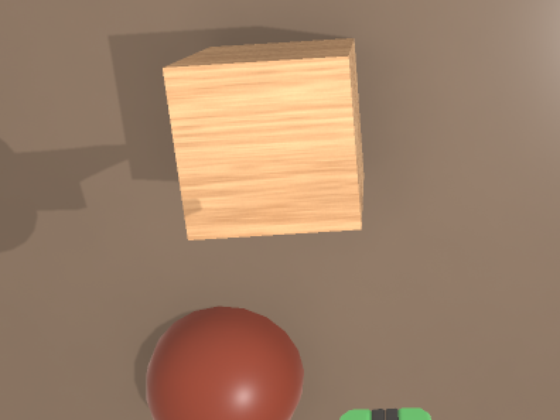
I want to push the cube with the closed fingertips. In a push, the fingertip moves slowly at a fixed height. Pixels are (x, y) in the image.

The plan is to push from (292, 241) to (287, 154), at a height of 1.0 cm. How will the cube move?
It slides along with almost no turn.
